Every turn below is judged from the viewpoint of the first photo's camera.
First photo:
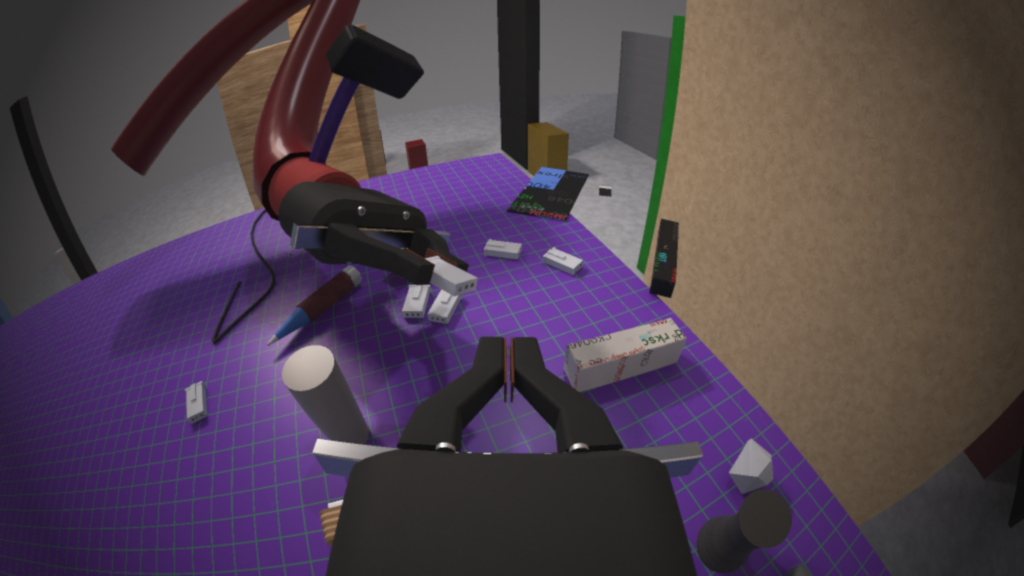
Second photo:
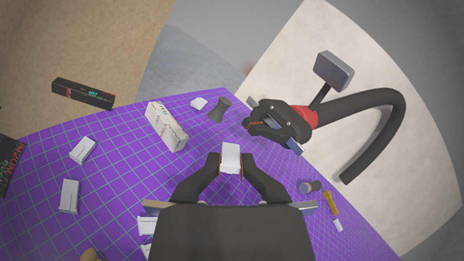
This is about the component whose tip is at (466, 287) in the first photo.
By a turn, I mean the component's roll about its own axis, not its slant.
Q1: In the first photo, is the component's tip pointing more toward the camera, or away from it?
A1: toward
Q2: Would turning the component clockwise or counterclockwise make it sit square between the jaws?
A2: clockwise
